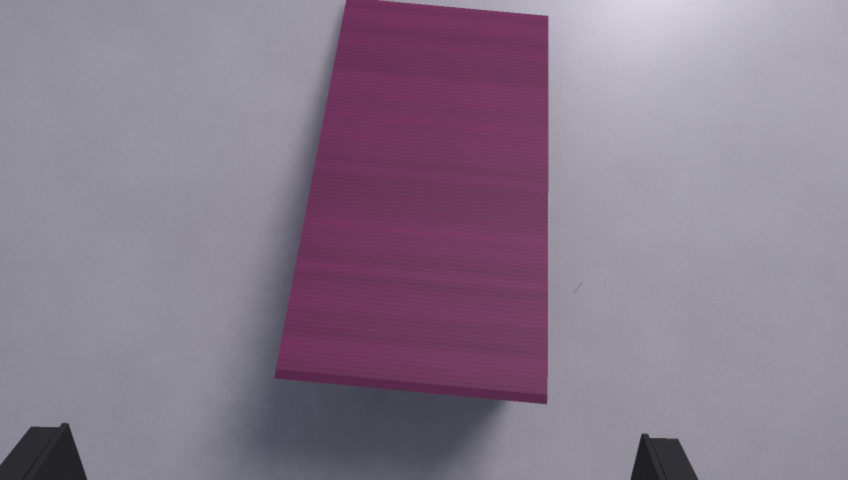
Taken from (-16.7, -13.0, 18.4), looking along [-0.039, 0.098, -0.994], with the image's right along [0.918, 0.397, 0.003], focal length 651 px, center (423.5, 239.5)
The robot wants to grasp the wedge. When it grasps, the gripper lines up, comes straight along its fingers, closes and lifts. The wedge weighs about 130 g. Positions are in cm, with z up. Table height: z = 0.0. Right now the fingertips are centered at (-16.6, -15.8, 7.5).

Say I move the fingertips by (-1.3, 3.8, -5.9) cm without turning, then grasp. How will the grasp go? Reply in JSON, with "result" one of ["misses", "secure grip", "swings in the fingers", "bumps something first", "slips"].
{"result": "secure grip"}

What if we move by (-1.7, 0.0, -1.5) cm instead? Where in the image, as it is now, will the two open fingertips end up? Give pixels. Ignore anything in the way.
(42, 407) and (522, 415)

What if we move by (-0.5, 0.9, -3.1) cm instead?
(156, 375) and (577, 383)

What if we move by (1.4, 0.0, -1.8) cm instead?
(197, 469) and (668, 478)
